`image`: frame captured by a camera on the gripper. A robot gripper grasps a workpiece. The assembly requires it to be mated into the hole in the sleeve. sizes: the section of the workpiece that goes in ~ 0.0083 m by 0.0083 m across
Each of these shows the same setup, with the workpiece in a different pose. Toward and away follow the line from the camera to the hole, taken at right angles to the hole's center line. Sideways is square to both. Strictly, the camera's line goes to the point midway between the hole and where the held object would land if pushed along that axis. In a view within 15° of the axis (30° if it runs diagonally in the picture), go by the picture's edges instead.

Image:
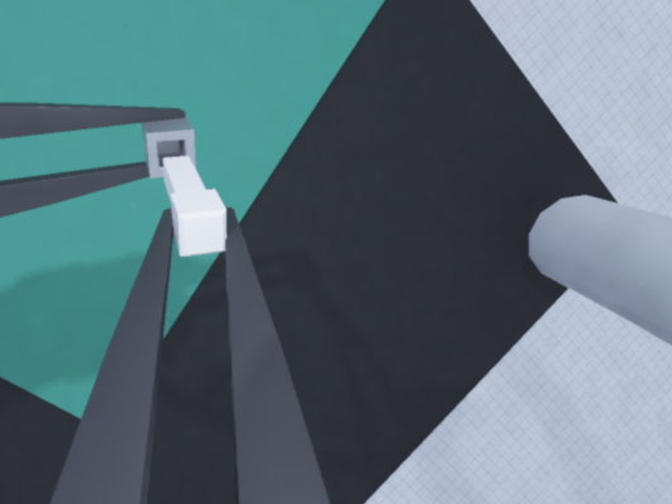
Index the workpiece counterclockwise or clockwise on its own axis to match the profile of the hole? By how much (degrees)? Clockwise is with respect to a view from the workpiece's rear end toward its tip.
1° counterclockwise
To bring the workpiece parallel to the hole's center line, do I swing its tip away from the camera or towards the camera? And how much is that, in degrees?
0°
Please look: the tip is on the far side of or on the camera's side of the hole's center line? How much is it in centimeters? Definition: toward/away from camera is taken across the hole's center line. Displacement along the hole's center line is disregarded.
0.19 cm to the far side
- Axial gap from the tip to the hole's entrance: 0.93 cm

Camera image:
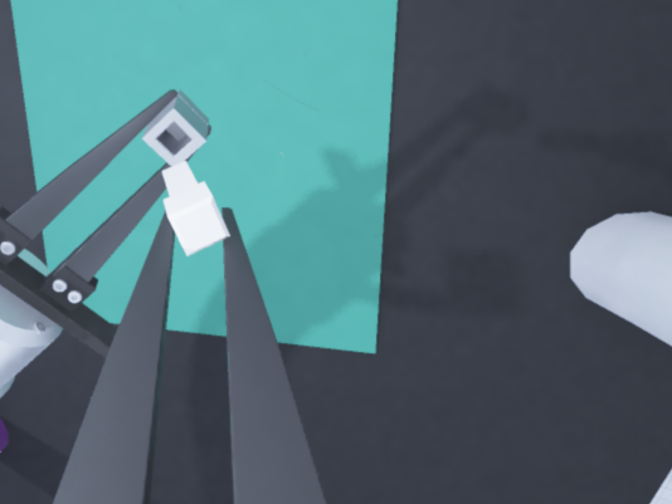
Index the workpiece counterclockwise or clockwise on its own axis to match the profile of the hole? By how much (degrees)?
22° counterclockwise
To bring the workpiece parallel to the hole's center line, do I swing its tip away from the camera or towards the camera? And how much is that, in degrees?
13° towards
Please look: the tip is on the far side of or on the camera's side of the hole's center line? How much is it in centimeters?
0.59 cm to the far side
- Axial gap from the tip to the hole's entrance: 1.54 cm

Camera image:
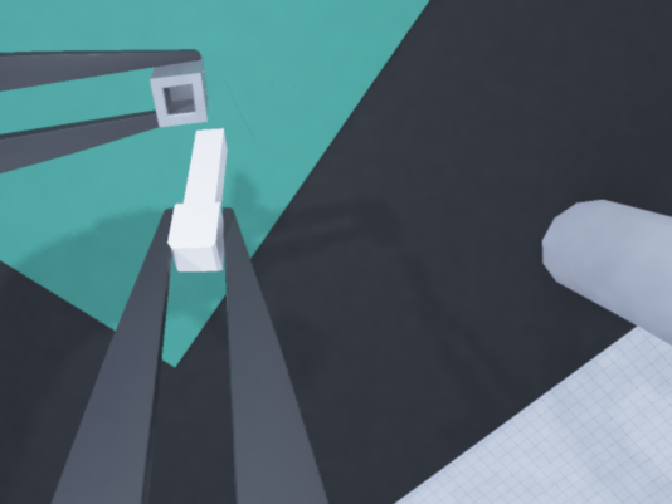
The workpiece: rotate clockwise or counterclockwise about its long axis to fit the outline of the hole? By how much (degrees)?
1° clockwise
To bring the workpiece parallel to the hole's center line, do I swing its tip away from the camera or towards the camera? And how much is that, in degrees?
16° away
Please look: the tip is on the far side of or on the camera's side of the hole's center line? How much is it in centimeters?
0.79 cm to the far side
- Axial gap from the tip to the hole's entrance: 0.97 cm

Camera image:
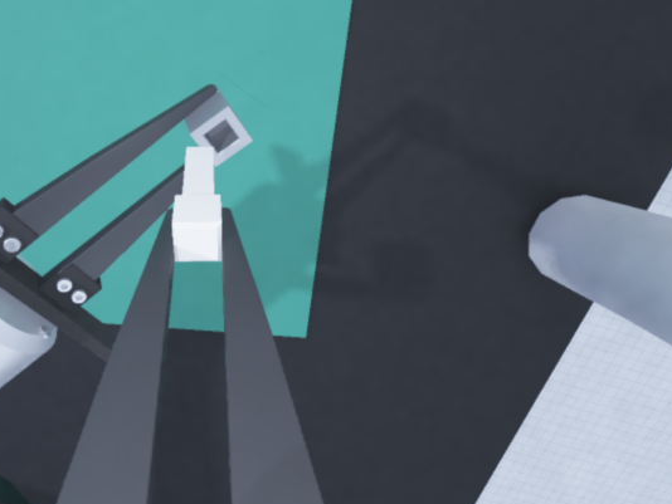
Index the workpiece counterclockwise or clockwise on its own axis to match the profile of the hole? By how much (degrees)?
33° counterclockwise
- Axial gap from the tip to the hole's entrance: 1.12 cm

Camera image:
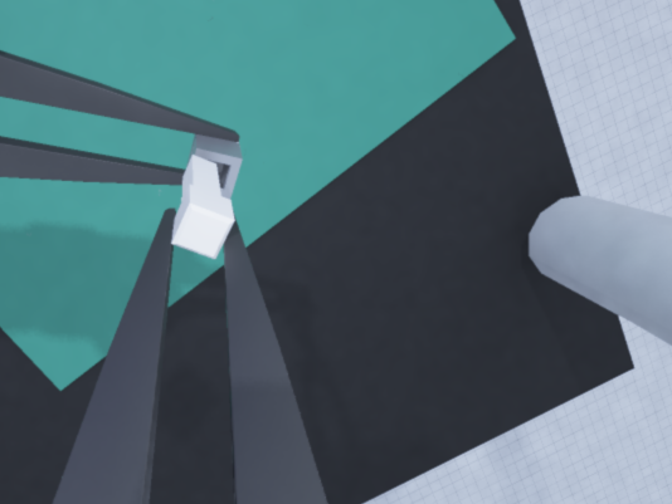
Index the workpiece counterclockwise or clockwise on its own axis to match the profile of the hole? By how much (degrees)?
9° counterclockwise
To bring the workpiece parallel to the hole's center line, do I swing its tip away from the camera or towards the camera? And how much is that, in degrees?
4° towards
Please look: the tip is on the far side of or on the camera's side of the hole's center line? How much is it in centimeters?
0.40 cm to the camera's side
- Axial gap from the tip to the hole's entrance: 0.51 cm

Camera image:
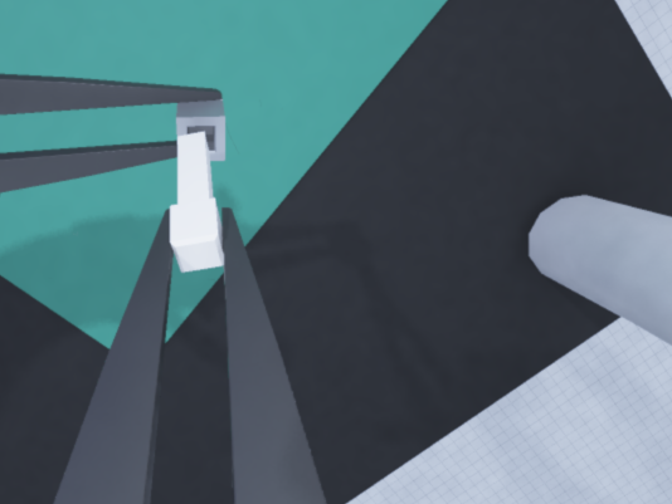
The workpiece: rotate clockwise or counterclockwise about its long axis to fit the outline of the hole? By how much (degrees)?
10° clockwise
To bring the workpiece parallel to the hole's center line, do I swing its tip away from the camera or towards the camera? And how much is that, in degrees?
11° away
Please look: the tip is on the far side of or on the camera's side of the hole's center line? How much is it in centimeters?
0.25 cm to the camera's side
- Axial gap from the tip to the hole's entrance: 0.94 cm

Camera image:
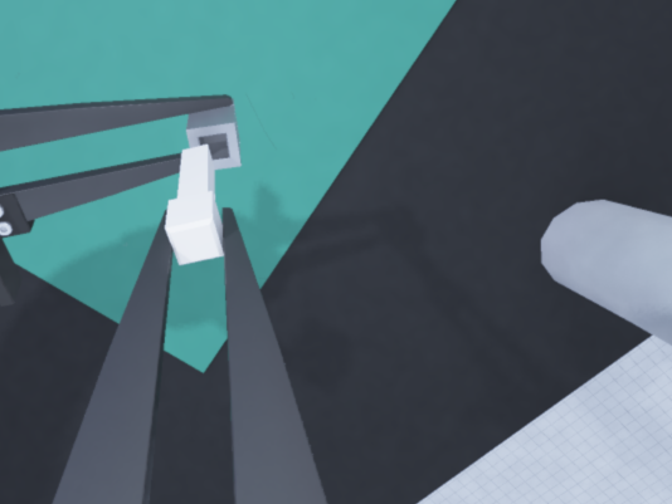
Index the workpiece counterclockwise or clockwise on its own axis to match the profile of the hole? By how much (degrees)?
5° clockwise
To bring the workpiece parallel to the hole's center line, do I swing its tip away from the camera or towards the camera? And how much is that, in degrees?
0°
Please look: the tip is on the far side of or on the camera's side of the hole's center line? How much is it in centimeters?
0.09 cm to the far side
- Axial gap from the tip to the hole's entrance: 0.65 cm

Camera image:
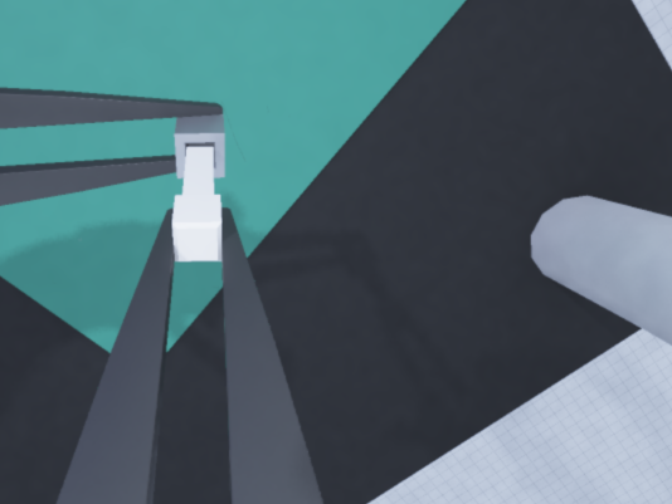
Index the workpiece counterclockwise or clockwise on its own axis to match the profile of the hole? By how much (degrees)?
0°
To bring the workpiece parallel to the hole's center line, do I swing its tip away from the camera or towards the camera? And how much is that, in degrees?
0°
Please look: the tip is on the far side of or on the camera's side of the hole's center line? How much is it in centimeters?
0.00 cm
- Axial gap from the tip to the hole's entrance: 0.16 cm
